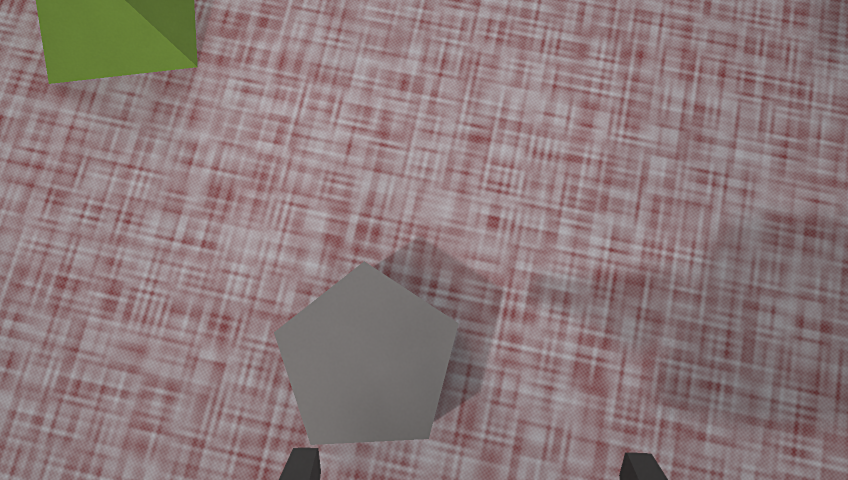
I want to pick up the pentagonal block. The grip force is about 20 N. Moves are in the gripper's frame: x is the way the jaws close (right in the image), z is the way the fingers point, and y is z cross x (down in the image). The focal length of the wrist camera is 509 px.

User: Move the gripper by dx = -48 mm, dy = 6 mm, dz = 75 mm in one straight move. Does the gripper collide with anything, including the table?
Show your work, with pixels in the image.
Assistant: Path of the gripper's tip: [470, 461] to [318, 295]
Height above the table: 75 mm to 10 mm
After 72 mm, a finger hits the pentagonal block at [450, 327].
Answer: Yes

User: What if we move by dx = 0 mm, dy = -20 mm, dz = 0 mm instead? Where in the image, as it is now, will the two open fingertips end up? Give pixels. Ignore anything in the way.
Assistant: [311, 387] and [640, 391]
